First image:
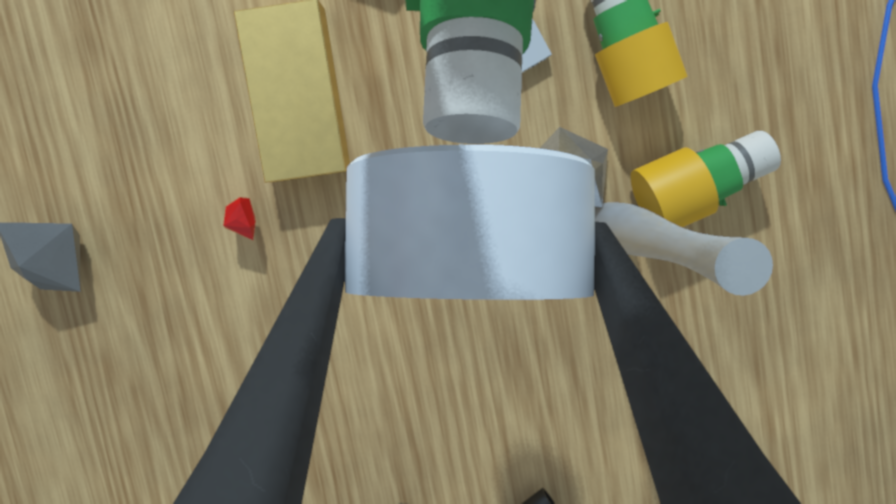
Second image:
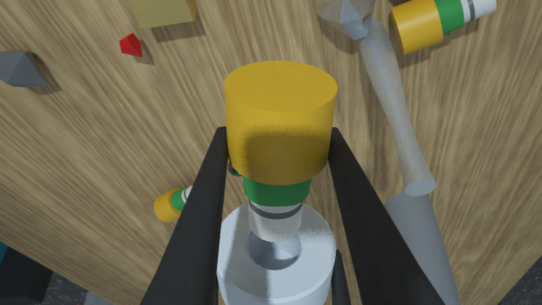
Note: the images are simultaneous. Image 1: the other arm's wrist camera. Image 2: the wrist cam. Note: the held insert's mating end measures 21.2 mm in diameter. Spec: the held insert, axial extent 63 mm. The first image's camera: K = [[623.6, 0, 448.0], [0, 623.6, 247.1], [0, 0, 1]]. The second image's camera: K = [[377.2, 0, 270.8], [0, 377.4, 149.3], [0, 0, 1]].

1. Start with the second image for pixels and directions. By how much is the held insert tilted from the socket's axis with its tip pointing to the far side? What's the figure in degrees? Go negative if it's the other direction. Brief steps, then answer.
If it were straight, the held insert would be seen about 37° from end-on
It's seen about 43° from end-on
Its back end leans 43 - 37 = 6° to the far side, so its tip points to the near side
Final answer: -6
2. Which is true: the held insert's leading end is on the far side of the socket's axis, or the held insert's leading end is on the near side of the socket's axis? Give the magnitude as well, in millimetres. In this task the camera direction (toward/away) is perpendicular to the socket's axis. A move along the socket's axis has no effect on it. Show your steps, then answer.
The second image: tip at x=274, y=222, socket at x=274, y=244
The first image: tip at x=471, y=129, socket at x=470, y=166
Let g be the gap along the axis, d the offset away from the second image's camera, and s the offset to the right in the second image
s ≈ 0.2 mm
In the second image it looks 8.6 mm out along the axis: 0.55 g + 0.83 d = 8.6
In the first image it looks 7.9 mm out along the axis: 0.99 g - 0.16 d = 7.9
Solving: g = 8.7 mm, d = 4.6 mm
Final answer: far side, 4.6 mm
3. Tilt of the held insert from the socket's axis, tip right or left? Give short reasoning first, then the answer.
Tip at x=274, y=222
50 mm back along its center line: x=279, y=118
If it were straight, that would be at x=274, y=128
The difference has a component of 4.9 px right
At about 3.06 px/mm, that's 4.9 / 3.06 = 1.6 mm
Its back end leans asin(1.6 / 50) = 2° that way, so its tip points left
Final answer: left
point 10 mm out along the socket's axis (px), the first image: x=471, y=119
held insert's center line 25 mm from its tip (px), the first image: x=475, y=22
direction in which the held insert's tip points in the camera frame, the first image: [-0.04, 0.99, -0.14]
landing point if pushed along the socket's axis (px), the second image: x=274, y=235
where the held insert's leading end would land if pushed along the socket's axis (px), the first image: x=470, y=169
